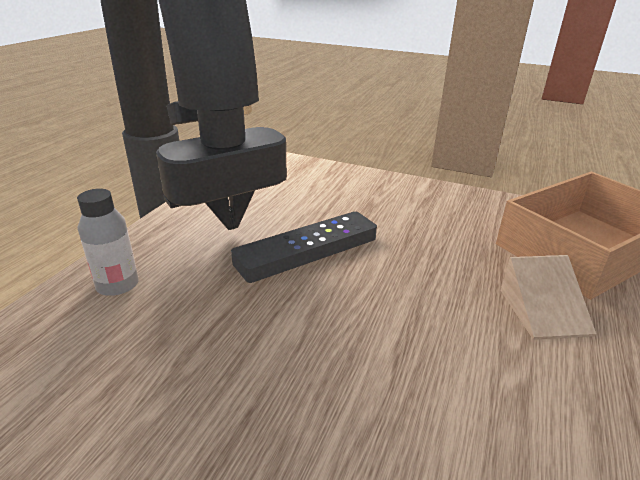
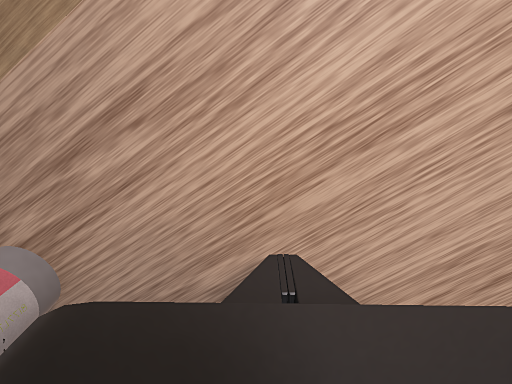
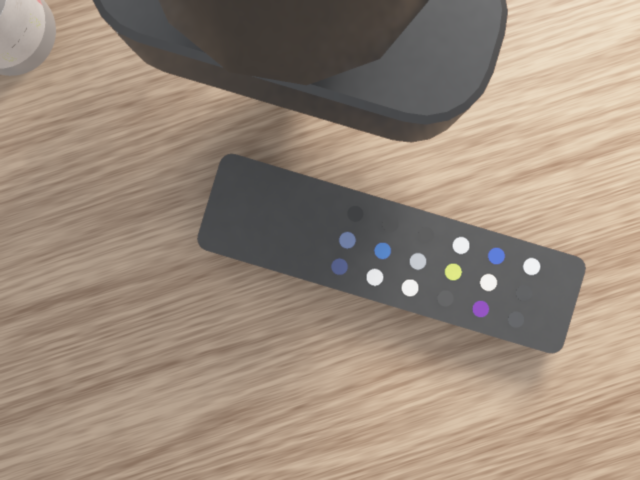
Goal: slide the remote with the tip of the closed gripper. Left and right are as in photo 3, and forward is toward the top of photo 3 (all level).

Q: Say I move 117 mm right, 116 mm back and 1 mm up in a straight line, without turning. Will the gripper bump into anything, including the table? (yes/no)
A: yes
